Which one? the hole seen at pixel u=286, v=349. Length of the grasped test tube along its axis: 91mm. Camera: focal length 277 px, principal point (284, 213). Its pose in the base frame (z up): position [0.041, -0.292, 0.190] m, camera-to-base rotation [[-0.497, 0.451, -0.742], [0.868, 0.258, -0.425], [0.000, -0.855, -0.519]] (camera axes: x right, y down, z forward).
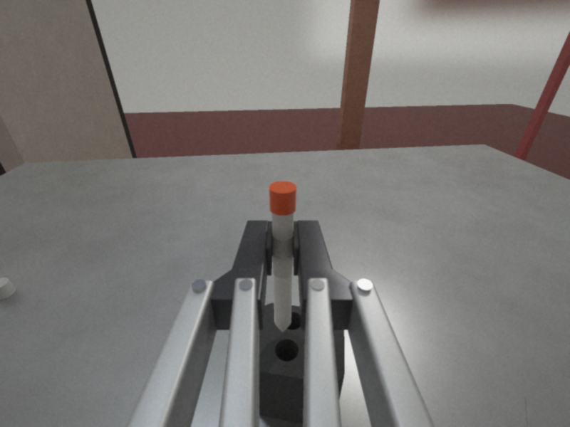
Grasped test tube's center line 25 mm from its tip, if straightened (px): (282, 299)

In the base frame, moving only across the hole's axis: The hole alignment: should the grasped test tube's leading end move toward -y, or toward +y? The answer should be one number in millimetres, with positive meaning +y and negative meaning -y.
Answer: 6.6

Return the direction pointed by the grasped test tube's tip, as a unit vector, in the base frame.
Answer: [0.00, -0.01, -1.00]

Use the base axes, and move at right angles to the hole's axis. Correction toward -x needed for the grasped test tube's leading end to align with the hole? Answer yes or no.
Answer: No
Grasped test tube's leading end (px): (282, 330)

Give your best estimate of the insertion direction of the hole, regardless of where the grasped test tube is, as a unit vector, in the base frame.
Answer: [0.00, 0.00, -1.00]
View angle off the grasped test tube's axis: 36°

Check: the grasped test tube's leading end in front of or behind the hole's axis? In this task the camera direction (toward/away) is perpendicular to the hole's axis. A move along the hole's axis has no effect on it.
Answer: Behind
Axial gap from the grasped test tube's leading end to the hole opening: 4.1 mm
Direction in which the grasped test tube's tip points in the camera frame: [0.00, 0.85, 0.52]
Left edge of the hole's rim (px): (274, 349)
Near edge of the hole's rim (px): (286, 361)
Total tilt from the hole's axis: 0°
